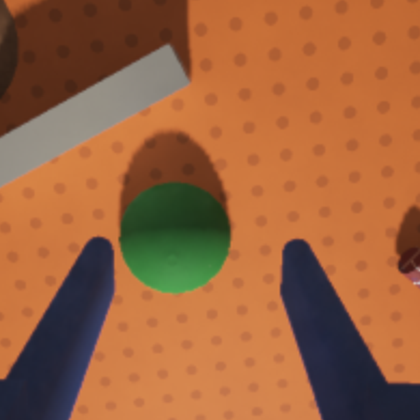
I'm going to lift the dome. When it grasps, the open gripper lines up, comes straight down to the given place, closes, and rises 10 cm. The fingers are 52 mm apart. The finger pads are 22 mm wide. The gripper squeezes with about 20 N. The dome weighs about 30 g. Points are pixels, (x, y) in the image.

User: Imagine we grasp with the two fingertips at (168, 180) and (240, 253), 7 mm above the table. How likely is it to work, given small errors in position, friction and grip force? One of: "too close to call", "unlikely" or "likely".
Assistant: too close to call
